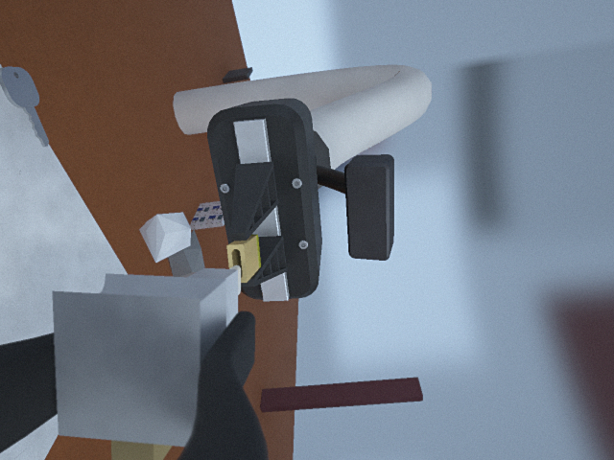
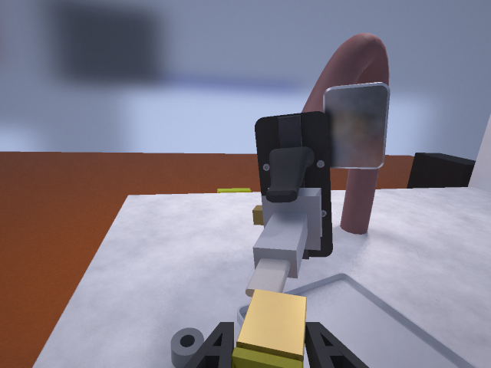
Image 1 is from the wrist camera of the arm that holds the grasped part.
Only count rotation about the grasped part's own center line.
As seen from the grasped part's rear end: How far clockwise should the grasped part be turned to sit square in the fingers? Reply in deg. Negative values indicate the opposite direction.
+1
